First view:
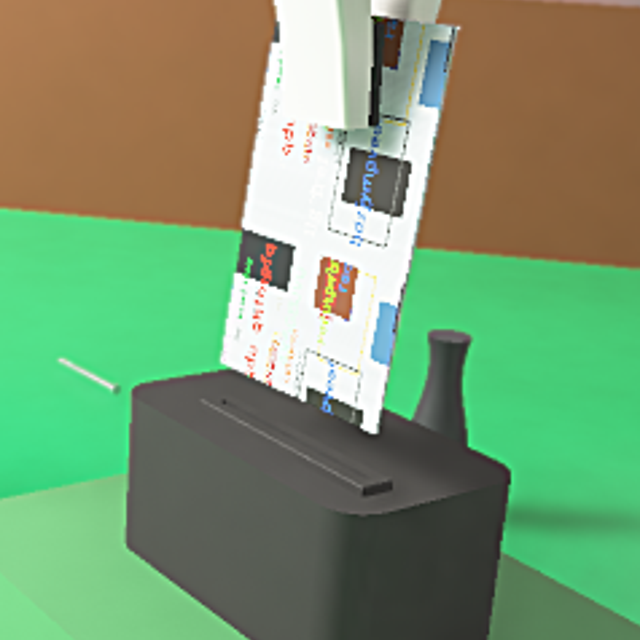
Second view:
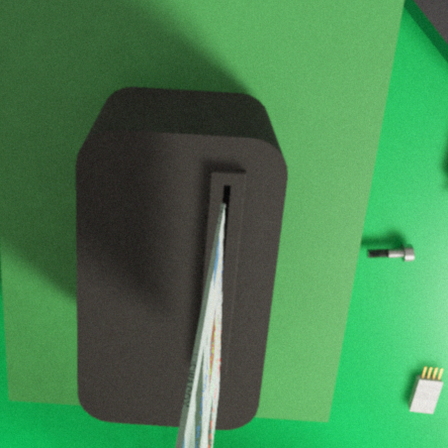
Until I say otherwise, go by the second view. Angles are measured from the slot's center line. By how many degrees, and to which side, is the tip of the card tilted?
6° to the right
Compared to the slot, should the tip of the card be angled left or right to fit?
Left.
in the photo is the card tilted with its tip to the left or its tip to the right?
right
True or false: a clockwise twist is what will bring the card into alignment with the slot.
True
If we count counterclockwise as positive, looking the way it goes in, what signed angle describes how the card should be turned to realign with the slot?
-3°
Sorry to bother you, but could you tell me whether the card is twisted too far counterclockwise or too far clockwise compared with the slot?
Counterclockwise
